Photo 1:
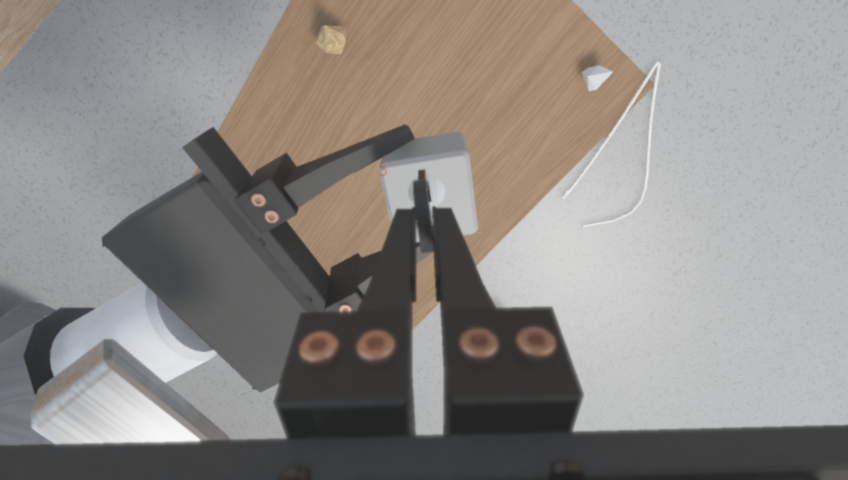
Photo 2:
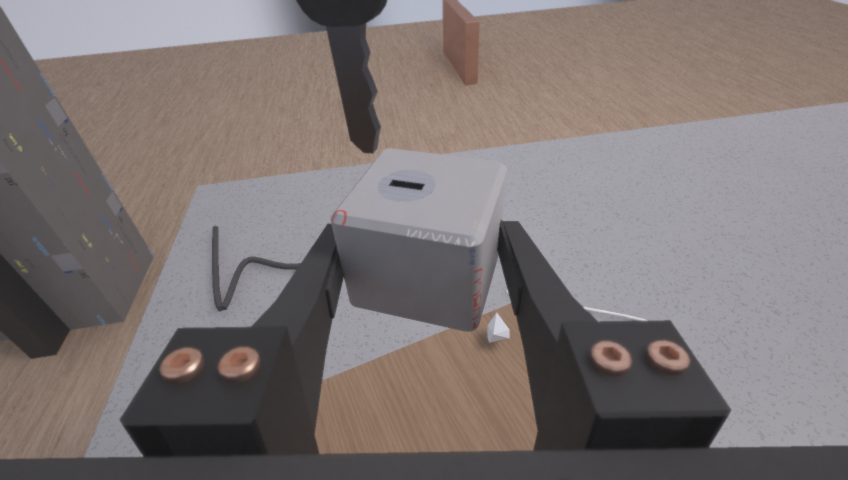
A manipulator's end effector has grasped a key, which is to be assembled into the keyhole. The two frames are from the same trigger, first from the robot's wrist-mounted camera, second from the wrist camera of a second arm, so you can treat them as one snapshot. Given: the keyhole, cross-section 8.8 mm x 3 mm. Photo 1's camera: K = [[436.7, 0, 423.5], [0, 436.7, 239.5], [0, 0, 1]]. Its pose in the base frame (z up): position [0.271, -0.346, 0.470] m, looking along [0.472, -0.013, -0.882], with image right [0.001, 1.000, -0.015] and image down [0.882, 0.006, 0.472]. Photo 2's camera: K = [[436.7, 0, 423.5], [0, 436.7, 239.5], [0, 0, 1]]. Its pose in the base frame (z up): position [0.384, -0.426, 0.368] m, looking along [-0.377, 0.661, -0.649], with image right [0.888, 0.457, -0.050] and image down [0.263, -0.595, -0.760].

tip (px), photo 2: (370, 150)
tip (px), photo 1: (423, 178)
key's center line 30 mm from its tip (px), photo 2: (345, 14)
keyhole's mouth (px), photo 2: (406, 185)
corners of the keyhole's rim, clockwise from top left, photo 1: (420, 182), (428, 181), (431, 201), (424, 202)

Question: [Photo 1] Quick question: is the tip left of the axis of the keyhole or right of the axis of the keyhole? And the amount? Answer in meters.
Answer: left, 0.001 m

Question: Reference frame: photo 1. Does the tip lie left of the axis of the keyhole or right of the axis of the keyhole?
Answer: left

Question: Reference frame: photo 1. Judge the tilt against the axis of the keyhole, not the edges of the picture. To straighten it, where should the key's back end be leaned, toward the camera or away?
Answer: It should be leaned away from the camera.
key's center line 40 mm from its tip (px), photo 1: (424, 218)

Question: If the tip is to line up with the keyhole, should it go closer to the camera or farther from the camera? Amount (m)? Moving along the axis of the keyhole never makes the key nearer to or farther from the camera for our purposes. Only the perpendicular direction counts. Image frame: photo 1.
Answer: farther, 0.009 m

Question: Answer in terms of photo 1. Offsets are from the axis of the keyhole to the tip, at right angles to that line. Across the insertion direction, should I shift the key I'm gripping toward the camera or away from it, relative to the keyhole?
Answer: I should shift it away from the camera.
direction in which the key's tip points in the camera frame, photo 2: [0.10, 0.79, 0.61]
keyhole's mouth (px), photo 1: (426, 192)
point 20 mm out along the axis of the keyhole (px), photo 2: (400, 108)
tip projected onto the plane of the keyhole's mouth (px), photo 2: (374, 180)

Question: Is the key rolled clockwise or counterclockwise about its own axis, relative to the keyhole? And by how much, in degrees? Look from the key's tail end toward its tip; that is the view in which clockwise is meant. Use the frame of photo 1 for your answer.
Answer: clockwise, 2 degrees
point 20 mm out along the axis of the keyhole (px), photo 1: (426, 213)
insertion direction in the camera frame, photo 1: [0.00, -0.47, 0.88]

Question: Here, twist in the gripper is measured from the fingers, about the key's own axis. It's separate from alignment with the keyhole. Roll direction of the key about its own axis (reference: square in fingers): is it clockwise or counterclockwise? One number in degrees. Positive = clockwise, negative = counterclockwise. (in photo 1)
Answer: -6
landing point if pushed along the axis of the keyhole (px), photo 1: (423, 171)
